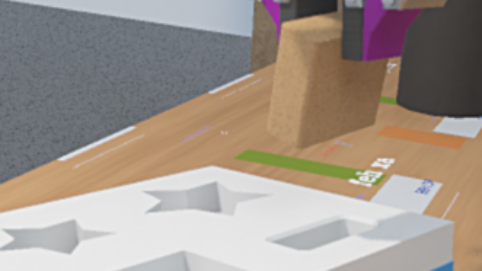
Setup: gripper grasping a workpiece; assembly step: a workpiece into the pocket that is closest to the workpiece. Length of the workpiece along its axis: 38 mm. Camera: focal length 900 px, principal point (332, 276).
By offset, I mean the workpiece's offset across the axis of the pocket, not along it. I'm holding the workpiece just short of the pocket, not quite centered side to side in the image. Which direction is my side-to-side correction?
Rightward.
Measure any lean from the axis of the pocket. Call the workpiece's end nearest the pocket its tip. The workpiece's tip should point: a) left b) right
b
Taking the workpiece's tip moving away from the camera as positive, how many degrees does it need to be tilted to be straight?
-16°
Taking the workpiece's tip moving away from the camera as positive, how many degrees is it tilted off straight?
16°
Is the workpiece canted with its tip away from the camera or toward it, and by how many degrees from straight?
Tip away from the camera, 16°
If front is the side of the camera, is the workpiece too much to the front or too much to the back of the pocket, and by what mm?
Too much to the back, 6.5 mm.
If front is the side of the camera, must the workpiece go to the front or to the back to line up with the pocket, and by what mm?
To the front, 6.5 mm.
